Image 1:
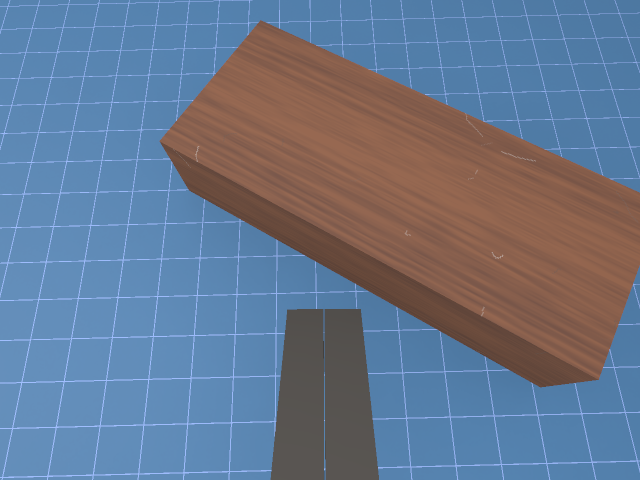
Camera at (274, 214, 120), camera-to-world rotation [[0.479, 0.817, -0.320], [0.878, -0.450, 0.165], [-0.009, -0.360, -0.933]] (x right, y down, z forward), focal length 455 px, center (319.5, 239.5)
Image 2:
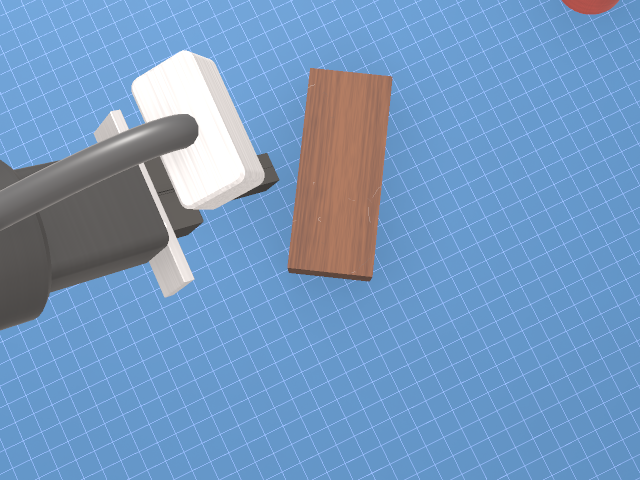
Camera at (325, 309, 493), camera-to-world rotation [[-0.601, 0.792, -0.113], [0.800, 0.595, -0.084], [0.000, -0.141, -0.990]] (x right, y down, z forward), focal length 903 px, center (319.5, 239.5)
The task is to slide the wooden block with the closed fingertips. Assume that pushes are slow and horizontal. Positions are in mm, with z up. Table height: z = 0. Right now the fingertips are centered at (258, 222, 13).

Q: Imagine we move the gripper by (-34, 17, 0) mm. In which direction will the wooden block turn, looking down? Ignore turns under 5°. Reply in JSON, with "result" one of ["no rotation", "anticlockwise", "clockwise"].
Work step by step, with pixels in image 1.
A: The push goes from (324, 333) to (318, 188).
In image 1, it goes mostly up.
The center of mass is at (394, 195).
The push's line passes left of the center of mass.
Pushing up, left of the center of mass, turns it clockwise.
Answer: {"result": "clockwise"}

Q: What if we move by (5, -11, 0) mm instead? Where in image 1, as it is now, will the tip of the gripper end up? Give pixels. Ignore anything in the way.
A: (293, 375)

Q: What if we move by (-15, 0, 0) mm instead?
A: (295, 280)

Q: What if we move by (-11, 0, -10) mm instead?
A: (304, 303)
